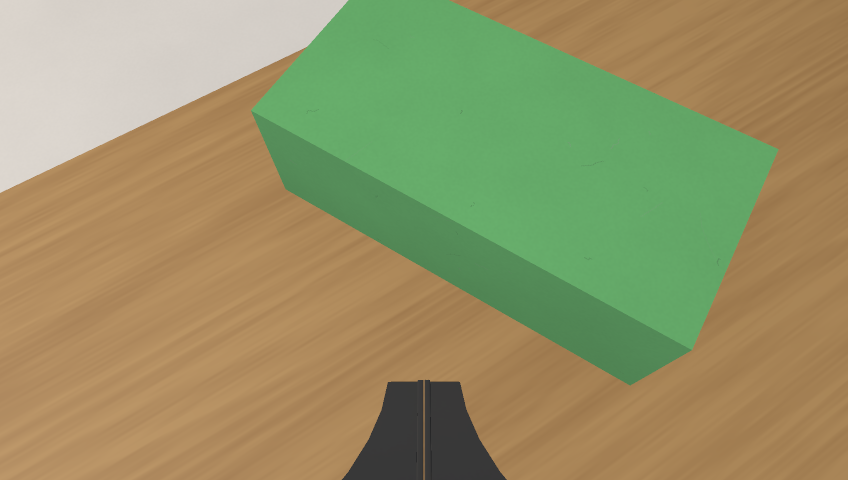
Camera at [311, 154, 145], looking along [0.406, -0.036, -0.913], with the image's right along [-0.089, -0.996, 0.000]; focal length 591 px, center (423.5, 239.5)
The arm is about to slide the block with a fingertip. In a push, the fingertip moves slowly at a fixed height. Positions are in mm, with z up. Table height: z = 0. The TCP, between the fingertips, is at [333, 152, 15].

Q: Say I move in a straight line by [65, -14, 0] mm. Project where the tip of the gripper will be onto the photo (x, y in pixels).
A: [456, 134]

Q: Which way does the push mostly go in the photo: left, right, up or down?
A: up

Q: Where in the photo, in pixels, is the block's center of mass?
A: [500, 171]

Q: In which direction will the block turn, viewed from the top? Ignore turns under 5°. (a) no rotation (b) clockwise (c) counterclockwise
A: b
